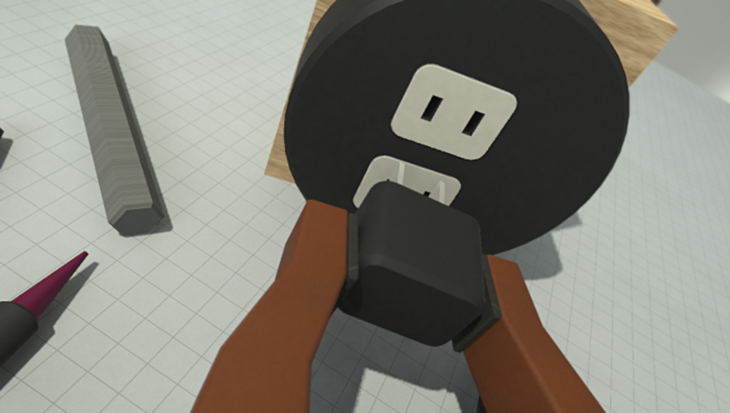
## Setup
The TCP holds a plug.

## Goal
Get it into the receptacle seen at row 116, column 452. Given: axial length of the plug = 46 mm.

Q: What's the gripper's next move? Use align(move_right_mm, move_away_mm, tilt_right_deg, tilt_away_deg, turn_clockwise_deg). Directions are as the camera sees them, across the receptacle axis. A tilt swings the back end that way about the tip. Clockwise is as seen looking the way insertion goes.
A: align(11.7, -14.2, 5, 3, -4)
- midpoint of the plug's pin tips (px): [417, 179]
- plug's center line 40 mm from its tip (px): [408, 288]
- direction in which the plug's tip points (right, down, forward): [0.13, -0.65, 0.75]
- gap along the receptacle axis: 8.1 mm
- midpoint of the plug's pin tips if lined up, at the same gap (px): [455, 132]
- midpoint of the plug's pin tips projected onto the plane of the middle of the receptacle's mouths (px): [416, 162]
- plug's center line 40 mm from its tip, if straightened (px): [424, 293]
